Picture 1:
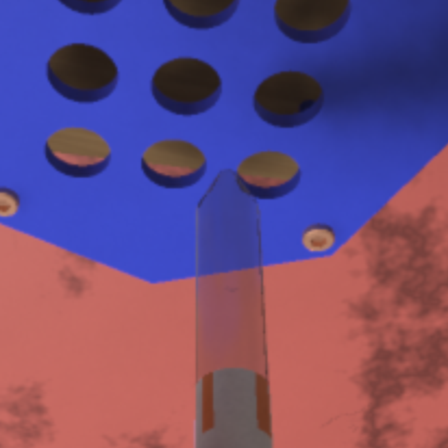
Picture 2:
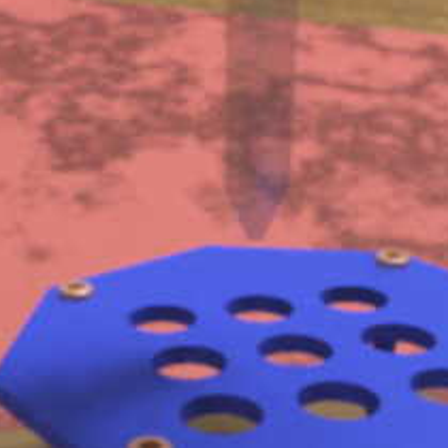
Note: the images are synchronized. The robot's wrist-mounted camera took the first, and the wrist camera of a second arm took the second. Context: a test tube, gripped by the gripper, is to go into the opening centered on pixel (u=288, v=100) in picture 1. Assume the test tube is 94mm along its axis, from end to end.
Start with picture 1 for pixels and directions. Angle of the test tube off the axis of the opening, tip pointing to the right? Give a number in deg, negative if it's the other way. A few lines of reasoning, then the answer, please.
Tip at (226, 174)
50 mm back along its center line: (233, 408)
If it were straight, that would be at (226, 414)
The difference has a component of 7.4 px to the right
At about 7.06 px/mm, that's 7.4 / 7.06 = 1.0 mm
Its rear end leans asin(1.0 / 50) = 1° that way, so its tip points to the left
Answer: -1
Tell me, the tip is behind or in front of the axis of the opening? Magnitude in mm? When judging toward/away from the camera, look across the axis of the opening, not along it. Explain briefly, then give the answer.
Picture 1: tip at (226, 174), opening at (288, 100)
Picture 2: tip at (254, 237), opening at (189, 361)
Let g be the gap along the axis, d the offset away from picture 1's camera, and s the offset to the right in picture 1
s ≈ -11.4 mm
In picture 1 it looks 11.6 mm out along the axis: 0.62 g + 0.78 d + 0.04 s = 11.6
In picture 2 it looks 20.6 mm out along the axis: 0.9 g + 0.39 d - 0.2 s = 20.6
Solving: g = 20.8 mm, d = -1.1 mm
Answer: In front, 1.1 mm
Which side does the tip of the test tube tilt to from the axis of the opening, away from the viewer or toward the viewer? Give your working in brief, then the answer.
If it were straight, the test tube would be seen about 42° from end-on
It's seen about 41° from end-on
Its rear end leans 42 - 41 = 1° toward the viewer, so its tip points away from the viewer
Answer: Away
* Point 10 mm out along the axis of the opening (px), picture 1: (290, 135)
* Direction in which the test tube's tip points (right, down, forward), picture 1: [0.00, -0.78, 0.62]
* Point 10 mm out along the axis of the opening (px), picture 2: (189, 307)
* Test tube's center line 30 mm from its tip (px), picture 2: (260, 53)
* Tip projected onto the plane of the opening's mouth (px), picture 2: (250, 351)
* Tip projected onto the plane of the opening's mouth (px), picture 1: (226, 97)
